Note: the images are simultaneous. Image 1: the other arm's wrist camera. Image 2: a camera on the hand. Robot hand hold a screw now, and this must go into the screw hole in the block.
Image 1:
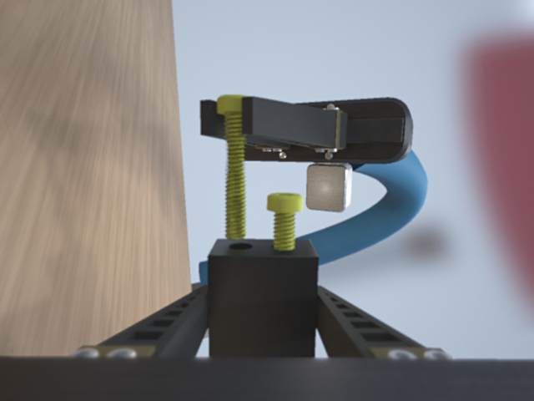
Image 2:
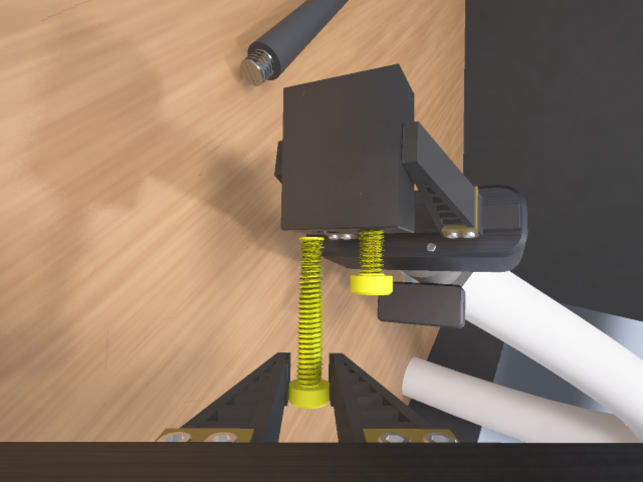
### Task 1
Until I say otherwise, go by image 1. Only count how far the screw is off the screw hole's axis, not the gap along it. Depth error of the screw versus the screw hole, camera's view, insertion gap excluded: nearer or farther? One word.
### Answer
farther

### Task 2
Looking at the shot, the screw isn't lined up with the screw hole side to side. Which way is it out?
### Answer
Left

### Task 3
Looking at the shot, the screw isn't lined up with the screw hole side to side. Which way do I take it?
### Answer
Right
